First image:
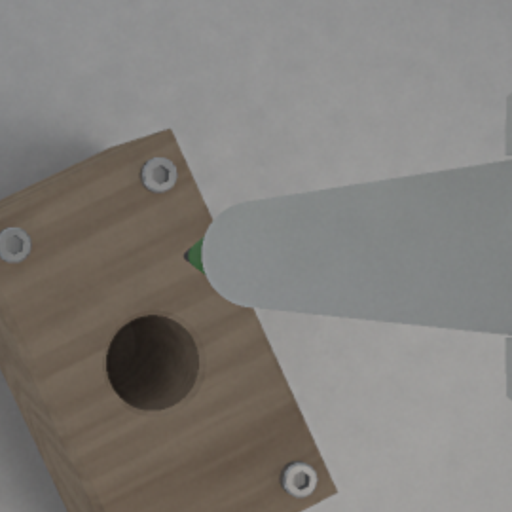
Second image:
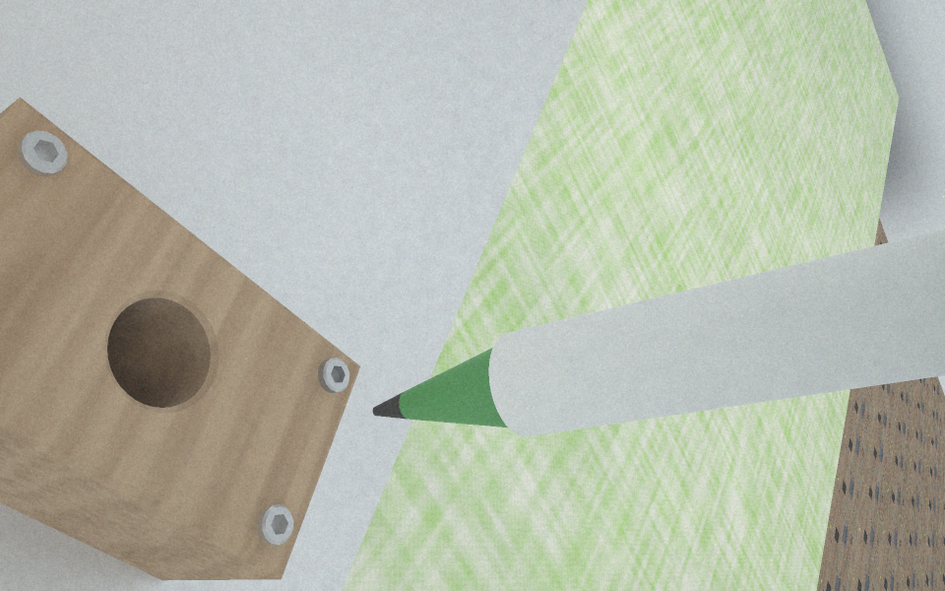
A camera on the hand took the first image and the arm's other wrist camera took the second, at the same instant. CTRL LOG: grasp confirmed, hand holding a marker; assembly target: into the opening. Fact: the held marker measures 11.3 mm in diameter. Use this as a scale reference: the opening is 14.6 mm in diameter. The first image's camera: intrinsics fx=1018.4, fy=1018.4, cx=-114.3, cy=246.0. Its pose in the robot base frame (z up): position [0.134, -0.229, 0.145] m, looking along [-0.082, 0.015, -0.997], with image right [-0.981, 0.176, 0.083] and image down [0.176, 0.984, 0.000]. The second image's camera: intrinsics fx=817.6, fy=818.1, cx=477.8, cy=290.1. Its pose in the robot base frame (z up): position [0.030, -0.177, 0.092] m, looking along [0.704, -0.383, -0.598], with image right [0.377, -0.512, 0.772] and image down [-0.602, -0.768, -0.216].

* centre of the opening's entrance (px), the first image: (154, 363)
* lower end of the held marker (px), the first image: (187, 256)
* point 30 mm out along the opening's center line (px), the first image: (240, 391)
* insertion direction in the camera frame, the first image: [-0.08, 0.00, 1.00]
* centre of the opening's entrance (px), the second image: (164, 350)
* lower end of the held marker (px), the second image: (375, 411)
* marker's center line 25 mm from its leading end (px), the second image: (550, 377)
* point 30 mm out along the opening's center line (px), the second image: (315, 303)
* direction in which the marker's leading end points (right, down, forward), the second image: [-0.80, 0.22, 0.56]
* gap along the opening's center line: 24.7 mm
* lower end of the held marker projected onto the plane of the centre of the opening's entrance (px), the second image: (252, 433)
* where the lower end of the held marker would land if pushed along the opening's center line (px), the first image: (125, 254)
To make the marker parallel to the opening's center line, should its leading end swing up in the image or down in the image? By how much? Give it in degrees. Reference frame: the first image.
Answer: 1° up
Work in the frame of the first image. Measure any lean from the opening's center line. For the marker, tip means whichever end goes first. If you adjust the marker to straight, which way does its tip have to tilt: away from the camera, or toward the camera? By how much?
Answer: Toward the camera, 3 degrees
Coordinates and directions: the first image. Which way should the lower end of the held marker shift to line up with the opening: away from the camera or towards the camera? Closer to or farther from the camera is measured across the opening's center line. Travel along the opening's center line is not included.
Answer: away
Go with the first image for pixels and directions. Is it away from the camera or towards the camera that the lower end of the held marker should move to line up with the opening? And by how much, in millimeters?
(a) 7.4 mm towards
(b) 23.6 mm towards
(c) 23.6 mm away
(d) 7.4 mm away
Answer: d
